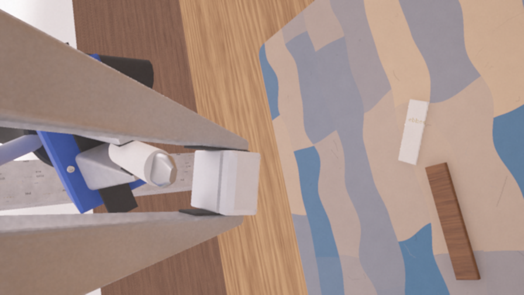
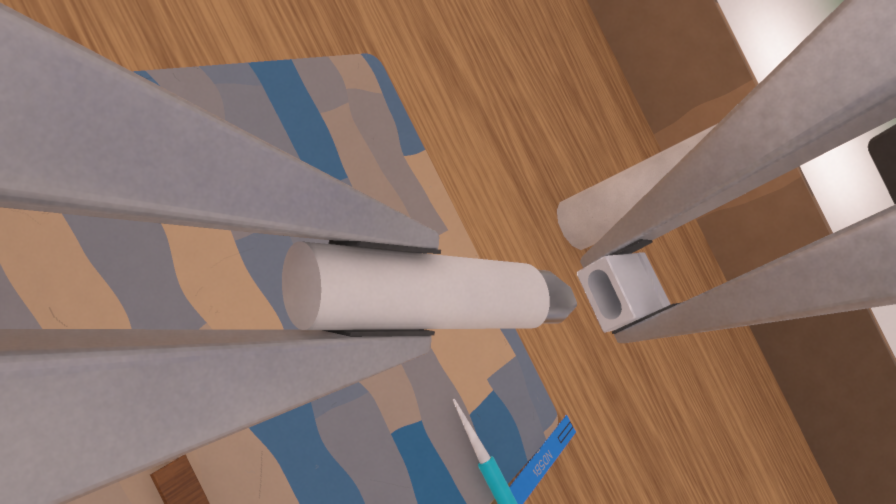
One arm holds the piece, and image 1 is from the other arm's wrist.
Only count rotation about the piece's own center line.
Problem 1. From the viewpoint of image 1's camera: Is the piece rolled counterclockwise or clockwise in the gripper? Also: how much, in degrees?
Clockwise, 31°
